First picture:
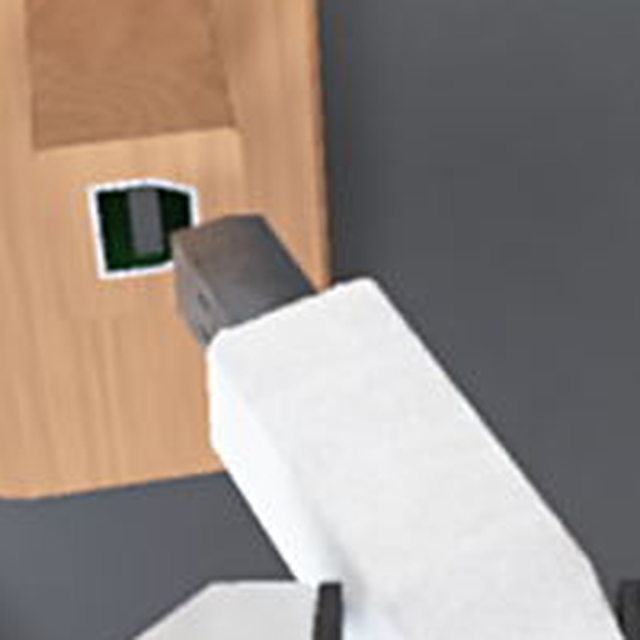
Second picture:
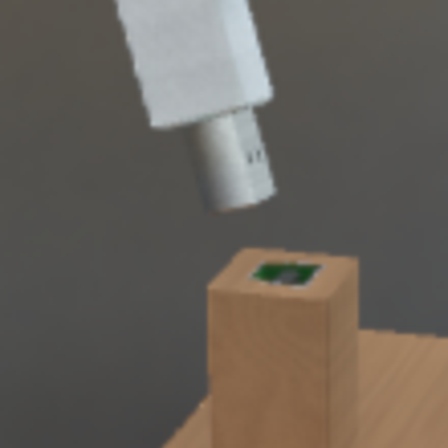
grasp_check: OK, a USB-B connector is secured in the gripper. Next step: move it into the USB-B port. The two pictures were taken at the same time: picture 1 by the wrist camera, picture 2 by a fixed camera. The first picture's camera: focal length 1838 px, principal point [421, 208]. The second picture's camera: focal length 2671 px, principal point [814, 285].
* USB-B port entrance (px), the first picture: [146, 226]
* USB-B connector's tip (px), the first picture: [217, 254]
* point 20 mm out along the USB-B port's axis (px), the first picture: [169, 384]
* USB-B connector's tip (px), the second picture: [239, 206]
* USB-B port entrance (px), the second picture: [284, 273]
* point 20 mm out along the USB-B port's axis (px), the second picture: [284, 126]
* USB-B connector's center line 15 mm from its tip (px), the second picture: [207, 92]
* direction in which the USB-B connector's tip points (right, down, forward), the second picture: [0.24, 0.96, 0.15]
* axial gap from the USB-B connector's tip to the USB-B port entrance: 9.9 mm
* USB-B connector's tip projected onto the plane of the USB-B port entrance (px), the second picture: [240, 278]
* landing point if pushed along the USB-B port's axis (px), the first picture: [202, 182]

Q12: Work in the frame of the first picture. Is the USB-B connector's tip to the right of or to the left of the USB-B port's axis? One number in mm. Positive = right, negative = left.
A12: 5.0

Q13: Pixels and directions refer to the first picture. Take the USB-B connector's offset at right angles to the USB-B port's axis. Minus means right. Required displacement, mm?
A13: 5.0 mm

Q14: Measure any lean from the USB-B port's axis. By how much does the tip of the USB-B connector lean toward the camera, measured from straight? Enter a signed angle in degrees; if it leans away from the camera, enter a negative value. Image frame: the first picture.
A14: 10.2°

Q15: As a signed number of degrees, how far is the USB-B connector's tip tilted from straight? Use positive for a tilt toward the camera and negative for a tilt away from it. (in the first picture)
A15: +10.2°

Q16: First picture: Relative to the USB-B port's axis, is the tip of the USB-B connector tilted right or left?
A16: left

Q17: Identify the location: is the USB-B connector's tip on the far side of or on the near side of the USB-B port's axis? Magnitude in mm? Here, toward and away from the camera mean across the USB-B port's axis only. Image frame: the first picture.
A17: 3.3 mm to the near side

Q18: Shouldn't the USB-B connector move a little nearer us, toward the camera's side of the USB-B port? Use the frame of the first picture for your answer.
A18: No
